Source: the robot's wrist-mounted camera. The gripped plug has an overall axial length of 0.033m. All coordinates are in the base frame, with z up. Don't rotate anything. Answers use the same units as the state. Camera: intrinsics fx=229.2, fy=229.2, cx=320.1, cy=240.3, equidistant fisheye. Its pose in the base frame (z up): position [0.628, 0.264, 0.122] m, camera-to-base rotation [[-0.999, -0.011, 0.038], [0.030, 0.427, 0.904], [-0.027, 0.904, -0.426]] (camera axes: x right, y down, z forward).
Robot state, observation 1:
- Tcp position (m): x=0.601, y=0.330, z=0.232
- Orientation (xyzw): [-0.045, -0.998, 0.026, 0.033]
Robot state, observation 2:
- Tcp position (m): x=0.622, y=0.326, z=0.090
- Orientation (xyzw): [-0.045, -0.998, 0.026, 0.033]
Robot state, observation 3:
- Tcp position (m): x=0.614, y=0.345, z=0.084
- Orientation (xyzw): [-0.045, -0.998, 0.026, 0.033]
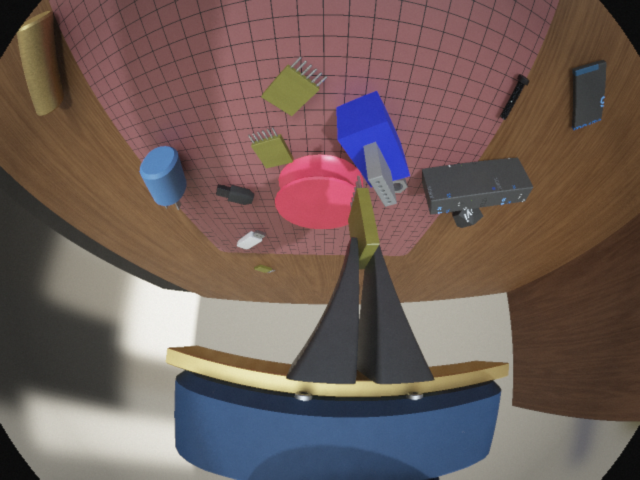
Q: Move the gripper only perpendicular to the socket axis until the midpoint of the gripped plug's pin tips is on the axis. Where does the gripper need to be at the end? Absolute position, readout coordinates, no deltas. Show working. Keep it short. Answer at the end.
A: Now at x=0.614, y=0.345, z=0.084
Move by x=-0.015, y=0.007, z=0.000
x: 0.614 - 0.015 = 0.599
y: 0.345 + 0.007 = 0.352
z: 0.084 + 0.000 = 0.084
=> x=0.599, y=0.352, z=0.084
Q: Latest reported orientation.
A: [-0.045, -0.998, 0.026, 0.033]
